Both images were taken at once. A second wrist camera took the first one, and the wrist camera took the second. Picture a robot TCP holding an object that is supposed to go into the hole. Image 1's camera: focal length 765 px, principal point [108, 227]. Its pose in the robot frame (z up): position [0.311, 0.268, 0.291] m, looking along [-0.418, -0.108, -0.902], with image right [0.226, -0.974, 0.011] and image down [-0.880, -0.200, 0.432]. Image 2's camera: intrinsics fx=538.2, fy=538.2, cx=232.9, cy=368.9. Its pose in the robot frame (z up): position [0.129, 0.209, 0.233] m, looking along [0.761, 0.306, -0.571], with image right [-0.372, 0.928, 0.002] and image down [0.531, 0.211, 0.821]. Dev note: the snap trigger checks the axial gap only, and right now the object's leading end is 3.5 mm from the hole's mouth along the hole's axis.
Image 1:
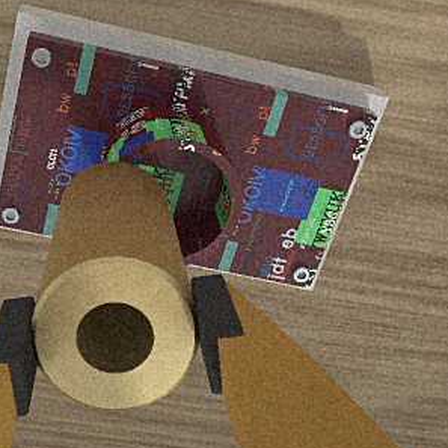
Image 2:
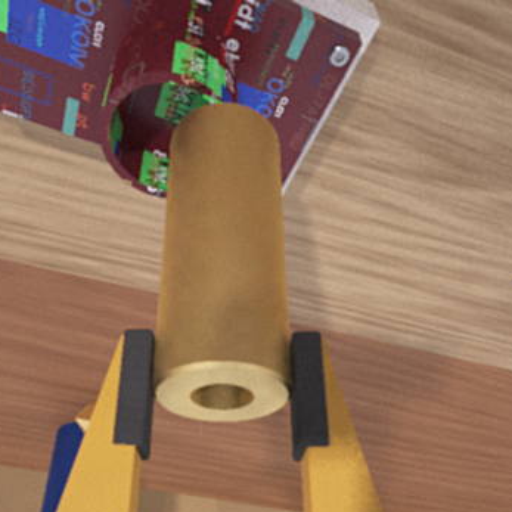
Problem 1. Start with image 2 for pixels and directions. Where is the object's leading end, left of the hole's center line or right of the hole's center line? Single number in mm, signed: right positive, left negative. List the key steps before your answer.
Leading end at [225, 150], hole at [168, 142]
Gap along the axis ≈ 3.5 mm
Pushed straight in, it lands at [225, 144]
Its miss has a component of 56.4 px right
Scale that way ≈ 3.27 px/mm
Offset = 56.4 / 3.27 = 17.2 mm
Answer: 17.2

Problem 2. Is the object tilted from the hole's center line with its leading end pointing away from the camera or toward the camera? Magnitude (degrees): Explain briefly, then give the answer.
Leading end at [225, 150]
50 mm back along its center line: [223, 286]
If it were straight, that would be at [223, 268]
The difference has a component of 19.2 px away from the camera
At about 2.78 px/mm, that's 19.2 / 2.78 = 6.9 mm
Its back end leans asin(6.9 / 50) = 8° that way, so its leading end points toward the camera
Answer: 8° toward
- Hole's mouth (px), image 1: [171, 205]
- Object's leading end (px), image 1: [114, 216]
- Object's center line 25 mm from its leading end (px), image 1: [114, 243]
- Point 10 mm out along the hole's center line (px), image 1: [174, 219]
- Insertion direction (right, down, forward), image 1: [-0.01, -0.43, 0.90]
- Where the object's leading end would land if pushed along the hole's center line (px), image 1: [114, 211]

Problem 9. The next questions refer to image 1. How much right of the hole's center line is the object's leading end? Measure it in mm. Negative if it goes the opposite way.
-17.3

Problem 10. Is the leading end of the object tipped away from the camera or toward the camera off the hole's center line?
Away
